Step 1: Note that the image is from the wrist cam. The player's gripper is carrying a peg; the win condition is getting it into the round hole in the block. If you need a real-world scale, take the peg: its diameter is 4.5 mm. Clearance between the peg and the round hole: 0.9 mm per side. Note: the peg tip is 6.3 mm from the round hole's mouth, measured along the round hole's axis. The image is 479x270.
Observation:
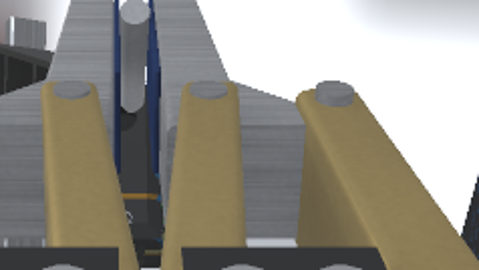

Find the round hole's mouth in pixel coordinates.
x=120, y=115
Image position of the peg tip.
x=131, y=105
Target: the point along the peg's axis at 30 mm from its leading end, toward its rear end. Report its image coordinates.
x=134, y=25
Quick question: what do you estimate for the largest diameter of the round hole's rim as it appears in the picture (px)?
33 px
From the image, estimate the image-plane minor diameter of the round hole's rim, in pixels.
32 px
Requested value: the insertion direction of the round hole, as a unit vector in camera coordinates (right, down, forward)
[0.07, 0.32, 0.94]
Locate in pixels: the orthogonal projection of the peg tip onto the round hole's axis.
x=118, y=105
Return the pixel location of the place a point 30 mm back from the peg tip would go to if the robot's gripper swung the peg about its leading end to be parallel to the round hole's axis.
x=120, y=49
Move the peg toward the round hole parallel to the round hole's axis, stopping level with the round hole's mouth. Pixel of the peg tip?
x=133, y=115
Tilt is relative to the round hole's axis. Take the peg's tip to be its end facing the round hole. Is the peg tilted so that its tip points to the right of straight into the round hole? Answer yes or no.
no
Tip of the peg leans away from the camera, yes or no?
No
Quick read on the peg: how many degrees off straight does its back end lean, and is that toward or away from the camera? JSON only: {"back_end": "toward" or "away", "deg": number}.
{"back_end": "away", "deg": 7}
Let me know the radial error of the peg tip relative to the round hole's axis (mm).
2.4 mm
